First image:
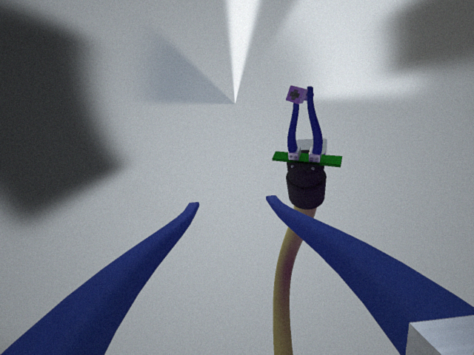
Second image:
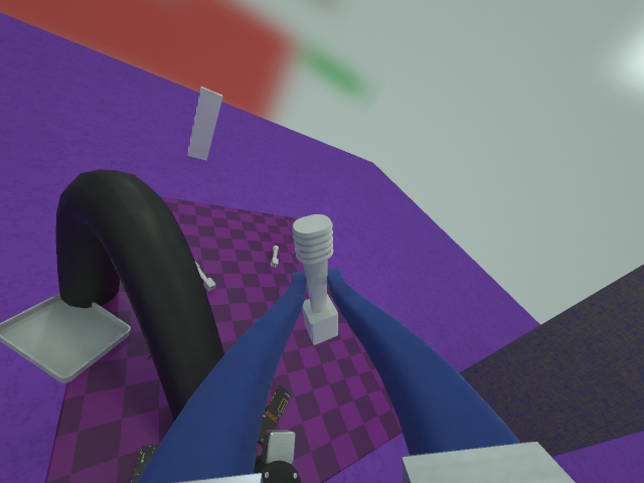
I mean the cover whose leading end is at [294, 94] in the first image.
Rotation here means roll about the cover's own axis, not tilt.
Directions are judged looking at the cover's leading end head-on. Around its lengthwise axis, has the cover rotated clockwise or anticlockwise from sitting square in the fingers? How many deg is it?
clockwise, 18 degrees
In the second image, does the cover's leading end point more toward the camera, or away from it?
away
